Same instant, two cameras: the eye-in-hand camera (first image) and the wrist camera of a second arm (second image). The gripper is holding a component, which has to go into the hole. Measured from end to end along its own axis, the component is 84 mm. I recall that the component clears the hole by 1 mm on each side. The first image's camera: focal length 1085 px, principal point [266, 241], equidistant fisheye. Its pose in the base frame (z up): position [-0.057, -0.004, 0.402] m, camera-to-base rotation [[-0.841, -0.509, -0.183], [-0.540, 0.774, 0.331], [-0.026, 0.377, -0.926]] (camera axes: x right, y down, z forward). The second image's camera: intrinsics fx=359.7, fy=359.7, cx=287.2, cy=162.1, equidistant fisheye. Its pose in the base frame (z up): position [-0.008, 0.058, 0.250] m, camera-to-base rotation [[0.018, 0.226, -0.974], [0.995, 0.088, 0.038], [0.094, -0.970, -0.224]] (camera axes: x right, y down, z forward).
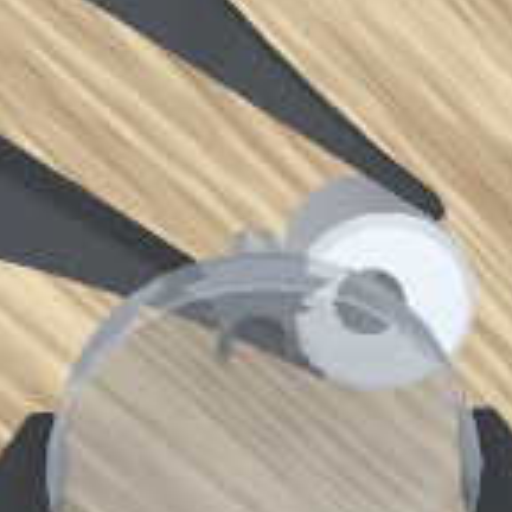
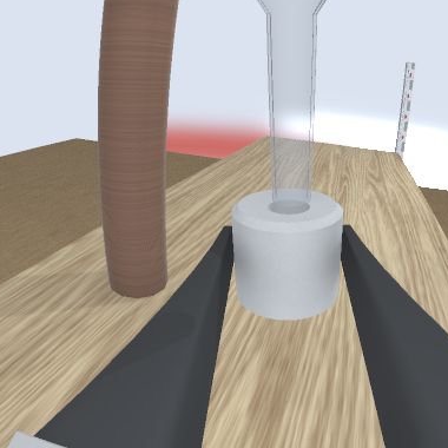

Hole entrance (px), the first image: [370, 302]
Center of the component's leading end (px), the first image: [255, 251]
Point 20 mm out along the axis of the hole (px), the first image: [382, 341]
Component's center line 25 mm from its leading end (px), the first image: [256, 300]
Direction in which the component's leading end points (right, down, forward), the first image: [-0.02, -0.30, 0.95]
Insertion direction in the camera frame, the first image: [-0.02, -0.30, 0.95]
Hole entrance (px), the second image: [288, 206]
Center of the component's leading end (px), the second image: [291, 199]
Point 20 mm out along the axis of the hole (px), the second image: [288, 146]
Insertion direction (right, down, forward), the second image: [0.00, 0.97, 0.23]
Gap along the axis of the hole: 11.8 mm
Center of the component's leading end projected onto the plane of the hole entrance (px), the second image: [291, 242]
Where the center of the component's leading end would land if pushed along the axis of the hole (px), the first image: [254, 232]
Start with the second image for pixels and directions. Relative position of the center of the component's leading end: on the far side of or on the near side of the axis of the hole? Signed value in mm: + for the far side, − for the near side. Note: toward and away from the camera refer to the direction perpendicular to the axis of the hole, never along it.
-26.9
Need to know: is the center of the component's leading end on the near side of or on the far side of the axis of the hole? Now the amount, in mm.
Near side, 26.9 mm
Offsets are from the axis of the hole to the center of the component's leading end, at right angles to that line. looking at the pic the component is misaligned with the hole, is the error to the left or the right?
to the right
